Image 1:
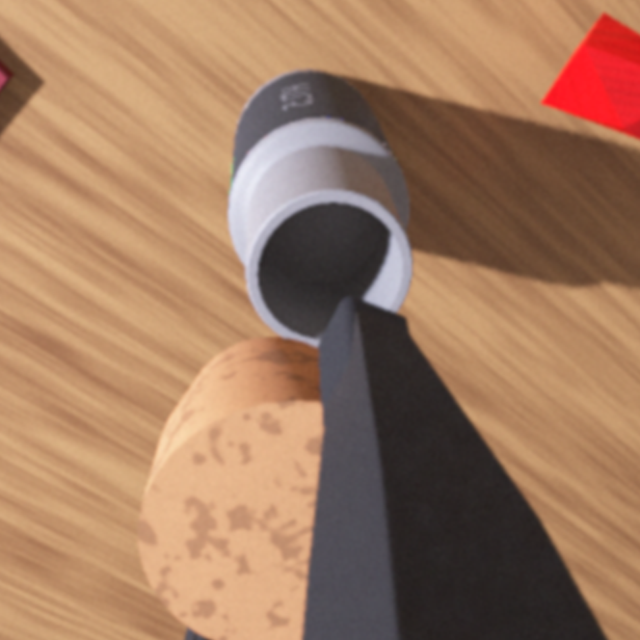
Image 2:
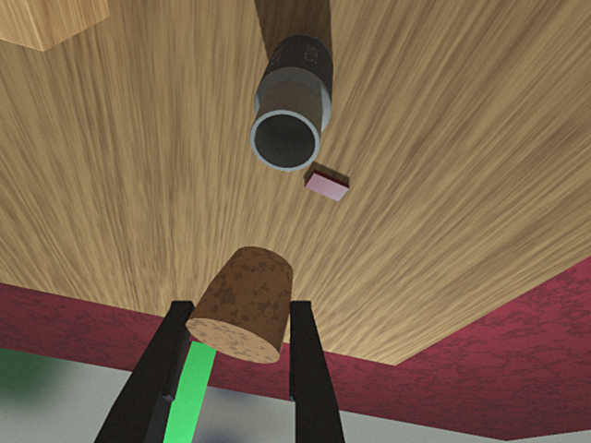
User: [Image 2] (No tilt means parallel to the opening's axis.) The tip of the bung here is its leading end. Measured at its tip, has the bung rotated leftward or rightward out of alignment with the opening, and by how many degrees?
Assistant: Rightward, 8.9°
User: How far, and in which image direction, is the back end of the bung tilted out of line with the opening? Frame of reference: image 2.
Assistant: 8.9° to the left
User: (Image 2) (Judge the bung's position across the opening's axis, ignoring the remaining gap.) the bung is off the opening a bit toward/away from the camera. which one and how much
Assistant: away, 15.5 mm
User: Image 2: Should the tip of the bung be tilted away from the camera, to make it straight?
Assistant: Yes
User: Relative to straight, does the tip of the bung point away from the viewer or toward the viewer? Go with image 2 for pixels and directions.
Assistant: toward
